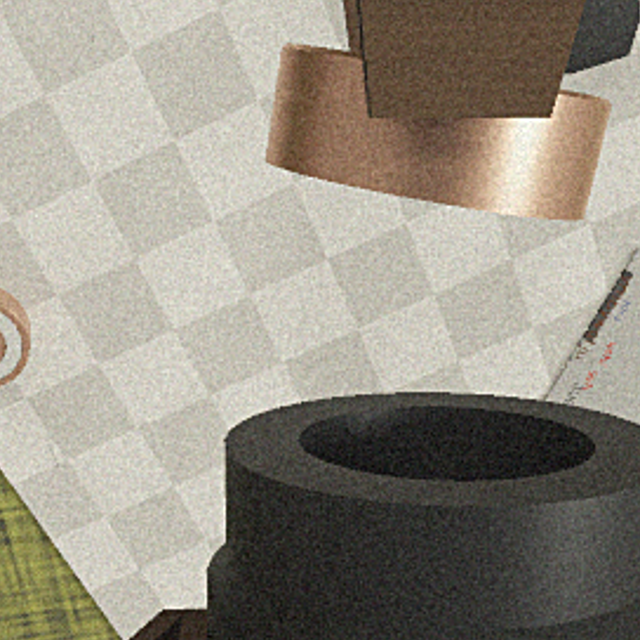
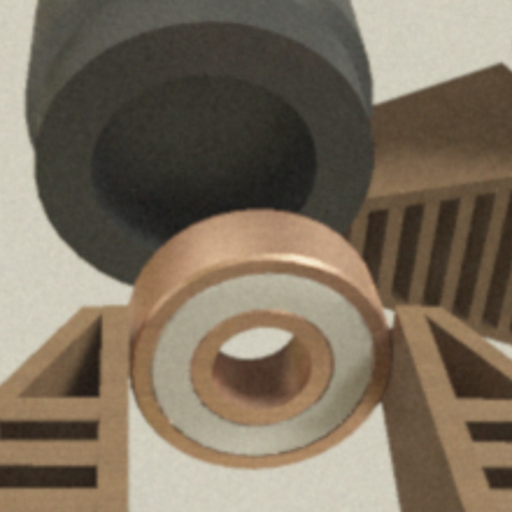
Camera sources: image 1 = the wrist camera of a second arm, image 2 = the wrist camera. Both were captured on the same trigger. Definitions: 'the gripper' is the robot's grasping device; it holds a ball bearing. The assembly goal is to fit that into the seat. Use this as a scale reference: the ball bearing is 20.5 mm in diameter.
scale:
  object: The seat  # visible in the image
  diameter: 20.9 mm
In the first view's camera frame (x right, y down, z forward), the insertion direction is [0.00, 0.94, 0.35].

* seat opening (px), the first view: (445, 439)
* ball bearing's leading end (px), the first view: (423, 187)
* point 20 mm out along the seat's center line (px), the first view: (458, 139)
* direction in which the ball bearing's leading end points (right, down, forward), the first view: [-0.16, 0.91, 0.37]
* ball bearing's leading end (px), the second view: (251, 319)
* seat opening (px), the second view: (203, 171)
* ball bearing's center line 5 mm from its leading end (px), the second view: (258, 355)
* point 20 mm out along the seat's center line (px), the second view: (216, 321)
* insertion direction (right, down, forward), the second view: [0.00, -0.62, 0.78]
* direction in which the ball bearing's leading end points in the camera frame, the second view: [-0.03, -0.48, 0.87]
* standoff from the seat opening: 17.2 mm
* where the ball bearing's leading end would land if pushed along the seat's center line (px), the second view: (236, 192)
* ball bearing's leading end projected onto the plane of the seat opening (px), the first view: (414, 451)

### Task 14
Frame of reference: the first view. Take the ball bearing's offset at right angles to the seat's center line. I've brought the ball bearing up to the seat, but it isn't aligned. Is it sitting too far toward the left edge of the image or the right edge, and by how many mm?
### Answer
The left edge, 2.1 mm

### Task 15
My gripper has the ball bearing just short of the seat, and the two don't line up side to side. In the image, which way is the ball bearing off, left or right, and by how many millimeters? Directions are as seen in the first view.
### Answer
Left, 2.1 mm

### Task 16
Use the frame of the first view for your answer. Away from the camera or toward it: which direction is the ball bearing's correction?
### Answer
Away from the camera.

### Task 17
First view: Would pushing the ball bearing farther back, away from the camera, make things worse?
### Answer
No

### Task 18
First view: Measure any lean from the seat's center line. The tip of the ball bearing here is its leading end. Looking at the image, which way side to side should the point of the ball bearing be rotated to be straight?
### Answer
Right

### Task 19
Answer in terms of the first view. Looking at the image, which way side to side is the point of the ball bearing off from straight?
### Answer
Left

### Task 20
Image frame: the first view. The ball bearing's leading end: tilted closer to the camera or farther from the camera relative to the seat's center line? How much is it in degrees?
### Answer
farther, 1°

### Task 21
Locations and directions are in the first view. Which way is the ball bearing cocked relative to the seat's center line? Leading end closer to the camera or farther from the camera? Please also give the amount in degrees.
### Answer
farther, 1°
